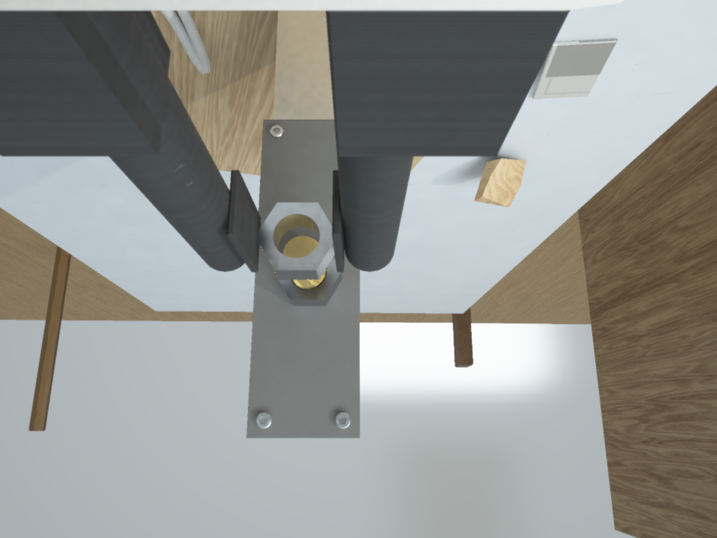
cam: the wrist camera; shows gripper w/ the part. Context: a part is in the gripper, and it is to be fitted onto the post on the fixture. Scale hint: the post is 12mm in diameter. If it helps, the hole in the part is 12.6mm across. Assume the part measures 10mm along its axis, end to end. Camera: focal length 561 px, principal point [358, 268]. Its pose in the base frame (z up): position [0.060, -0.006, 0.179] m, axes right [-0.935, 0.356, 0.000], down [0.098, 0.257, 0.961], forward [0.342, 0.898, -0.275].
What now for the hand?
It's lined up and straight, so push it straight on.
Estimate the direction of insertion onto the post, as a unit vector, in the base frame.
[0.36, 0.93, 0.00]
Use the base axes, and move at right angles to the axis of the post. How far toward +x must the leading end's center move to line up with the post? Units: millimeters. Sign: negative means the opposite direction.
0.1
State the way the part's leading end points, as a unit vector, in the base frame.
[0.36, 0.93, 0.00]
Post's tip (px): [302, 253]
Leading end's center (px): [300, 247]
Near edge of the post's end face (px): [307, 271]
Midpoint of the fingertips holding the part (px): [298, 244]
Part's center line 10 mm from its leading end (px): [296, 235]
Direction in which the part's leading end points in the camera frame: [0.00, 0.28, 0.96]
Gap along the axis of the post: 6.5 mm
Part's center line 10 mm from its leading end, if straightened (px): [296, 235]
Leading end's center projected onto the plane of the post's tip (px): [302, 254]
